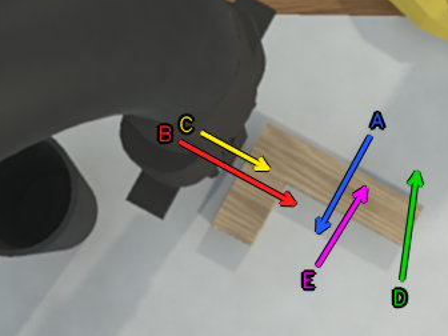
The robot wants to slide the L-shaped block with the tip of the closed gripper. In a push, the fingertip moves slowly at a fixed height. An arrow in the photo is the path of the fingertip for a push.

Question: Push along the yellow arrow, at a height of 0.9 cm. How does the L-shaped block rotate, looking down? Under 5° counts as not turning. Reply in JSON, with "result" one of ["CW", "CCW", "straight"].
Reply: {"result": "straight"}
